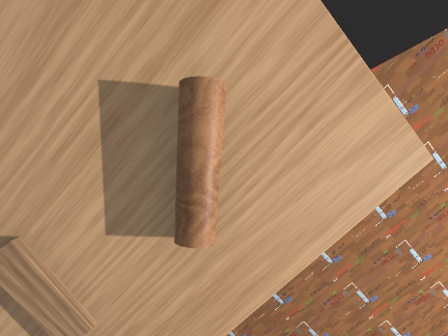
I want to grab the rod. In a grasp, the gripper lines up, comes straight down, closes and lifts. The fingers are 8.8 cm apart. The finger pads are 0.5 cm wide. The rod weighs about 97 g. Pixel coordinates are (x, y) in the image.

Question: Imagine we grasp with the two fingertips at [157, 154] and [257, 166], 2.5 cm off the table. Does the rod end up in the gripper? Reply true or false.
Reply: true
